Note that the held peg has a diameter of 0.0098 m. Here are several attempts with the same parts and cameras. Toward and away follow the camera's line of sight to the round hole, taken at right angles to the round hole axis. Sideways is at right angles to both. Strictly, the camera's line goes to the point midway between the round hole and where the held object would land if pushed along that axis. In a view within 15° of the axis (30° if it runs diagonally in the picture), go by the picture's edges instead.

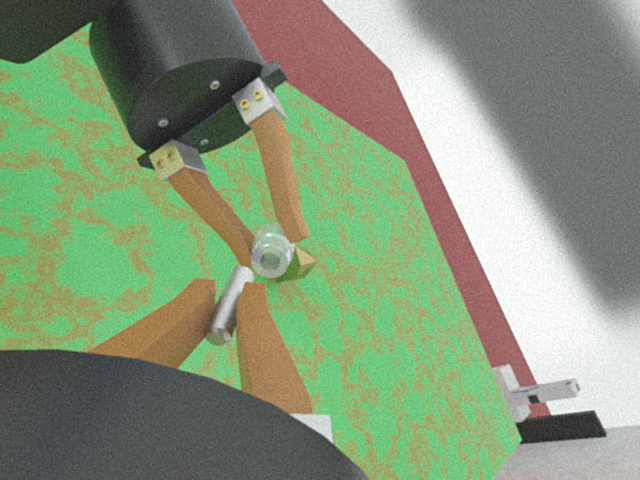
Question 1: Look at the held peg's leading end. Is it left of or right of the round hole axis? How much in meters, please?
left, 0.010 m
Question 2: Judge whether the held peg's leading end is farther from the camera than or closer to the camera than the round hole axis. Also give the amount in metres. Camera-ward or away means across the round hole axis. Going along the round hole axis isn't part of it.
closer, 0.003 m
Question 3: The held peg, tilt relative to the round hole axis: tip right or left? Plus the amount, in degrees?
right, 1.1 degrees
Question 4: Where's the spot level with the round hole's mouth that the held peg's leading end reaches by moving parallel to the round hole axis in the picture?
(252, 251)
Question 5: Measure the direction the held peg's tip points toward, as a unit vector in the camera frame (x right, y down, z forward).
[0.09, -0.58, 0.81]

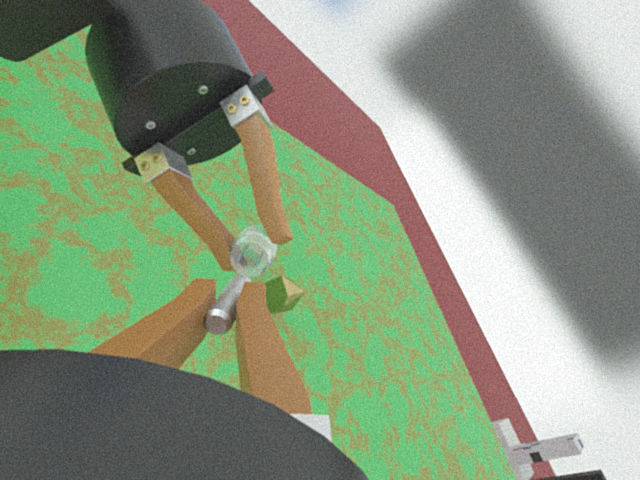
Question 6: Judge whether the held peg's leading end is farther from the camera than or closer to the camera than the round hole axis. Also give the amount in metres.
farther, 0.005 m
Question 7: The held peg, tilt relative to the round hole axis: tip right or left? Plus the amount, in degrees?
right, 2.7 degrees
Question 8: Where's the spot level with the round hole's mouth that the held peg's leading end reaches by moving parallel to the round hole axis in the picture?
(248, 269)
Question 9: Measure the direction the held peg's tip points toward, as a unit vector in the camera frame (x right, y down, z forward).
[0.02, -0.27, 0.96]

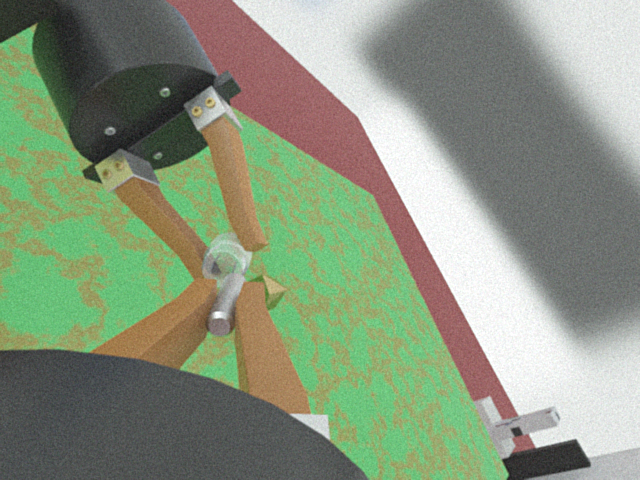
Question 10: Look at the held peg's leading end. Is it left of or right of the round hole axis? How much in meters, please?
right, 0.007 m
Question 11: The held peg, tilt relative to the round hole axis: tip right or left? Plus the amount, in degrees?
0.0 degrees
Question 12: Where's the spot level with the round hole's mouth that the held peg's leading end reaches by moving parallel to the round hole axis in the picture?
(239, 272)
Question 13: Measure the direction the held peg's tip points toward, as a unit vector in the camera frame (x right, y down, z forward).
[-0.08, -0.32, 0.95]

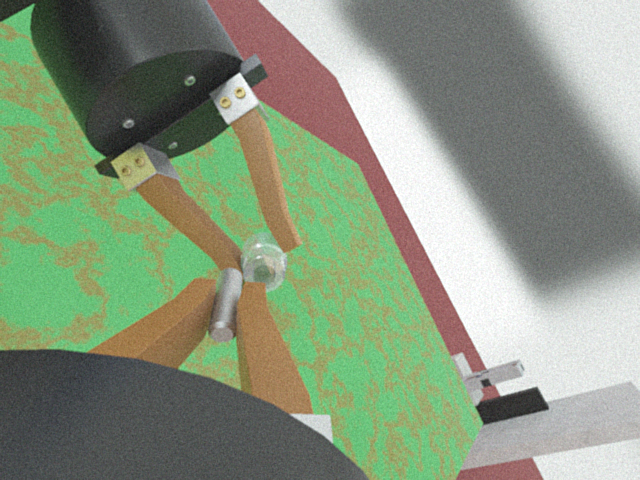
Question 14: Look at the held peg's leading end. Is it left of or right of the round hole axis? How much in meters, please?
left, 0.014 m
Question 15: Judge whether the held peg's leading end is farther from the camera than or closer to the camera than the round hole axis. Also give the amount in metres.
0.000 m
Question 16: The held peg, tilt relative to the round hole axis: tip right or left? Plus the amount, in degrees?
left, 1.0 degrees
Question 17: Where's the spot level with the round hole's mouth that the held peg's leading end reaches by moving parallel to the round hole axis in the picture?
(231, 272)
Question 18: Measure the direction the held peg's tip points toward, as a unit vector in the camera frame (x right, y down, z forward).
[-0.15, -0.49, 0.86]

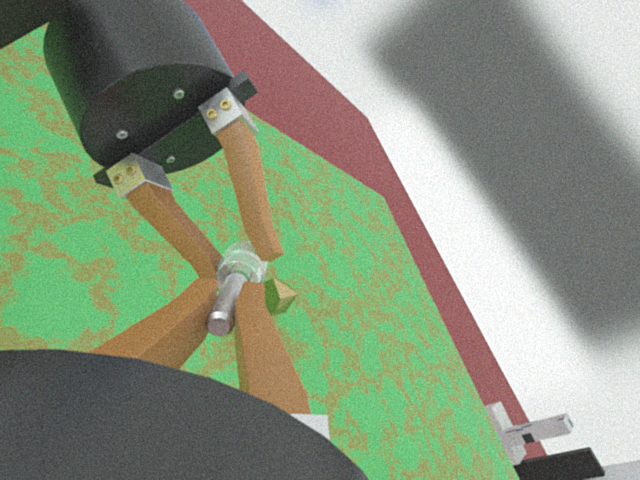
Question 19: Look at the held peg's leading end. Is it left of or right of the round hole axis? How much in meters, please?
0.000 m
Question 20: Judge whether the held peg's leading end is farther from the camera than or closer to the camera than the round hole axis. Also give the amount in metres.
0.000 m
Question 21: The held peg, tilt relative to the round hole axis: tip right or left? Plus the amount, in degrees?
0.0 degrees
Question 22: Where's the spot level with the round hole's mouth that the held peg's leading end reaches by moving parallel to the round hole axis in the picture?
(237, 281)
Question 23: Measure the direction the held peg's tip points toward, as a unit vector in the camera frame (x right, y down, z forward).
[-0.06, -0.31, 0.95]

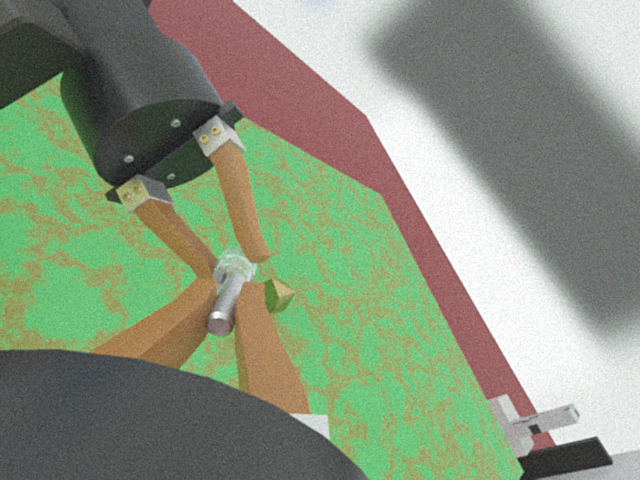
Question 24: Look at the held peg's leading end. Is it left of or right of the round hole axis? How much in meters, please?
right, 0.003 m
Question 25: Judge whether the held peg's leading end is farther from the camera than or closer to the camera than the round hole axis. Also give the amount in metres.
closer, 0.014 m
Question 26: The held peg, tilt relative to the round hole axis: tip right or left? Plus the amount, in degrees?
0.0 degrees
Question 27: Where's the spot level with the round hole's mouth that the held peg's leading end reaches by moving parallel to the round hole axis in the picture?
(246, 259)
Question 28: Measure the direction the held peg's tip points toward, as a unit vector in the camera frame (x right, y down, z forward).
[-0.06, -0.31, 0.95]

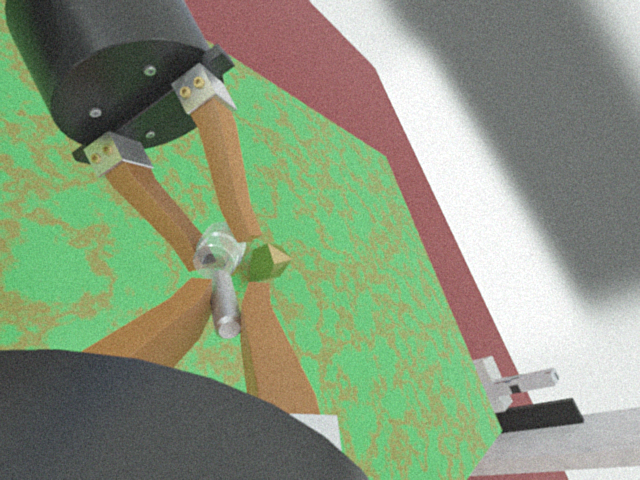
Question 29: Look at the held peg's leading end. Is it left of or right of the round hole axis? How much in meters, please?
right, 0.005 m
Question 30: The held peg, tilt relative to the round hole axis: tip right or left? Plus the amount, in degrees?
left, 16.7 degrees
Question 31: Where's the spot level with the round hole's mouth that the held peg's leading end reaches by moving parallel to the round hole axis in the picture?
(224, 266)
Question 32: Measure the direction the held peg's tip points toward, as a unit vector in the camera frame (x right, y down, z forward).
[-0.36, -0.41, 0.84]

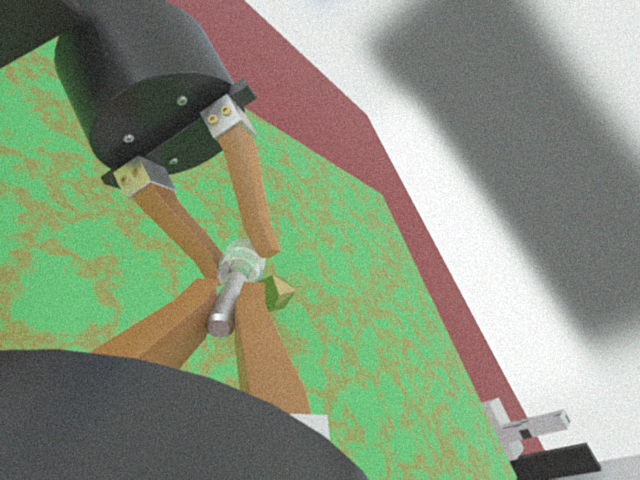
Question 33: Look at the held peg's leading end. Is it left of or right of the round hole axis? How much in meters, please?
right, 0.001 m
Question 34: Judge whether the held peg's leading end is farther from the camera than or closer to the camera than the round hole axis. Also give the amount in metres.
closer, 0.004 m
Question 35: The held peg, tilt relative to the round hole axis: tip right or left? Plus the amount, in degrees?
left, 0.8 degrees
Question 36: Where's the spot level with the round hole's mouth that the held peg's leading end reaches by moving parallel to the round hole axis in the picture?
(241, 270)
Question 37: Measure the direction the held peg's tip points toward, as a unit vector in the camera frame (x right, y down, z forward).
[-0.06, -0.35, 0.93]
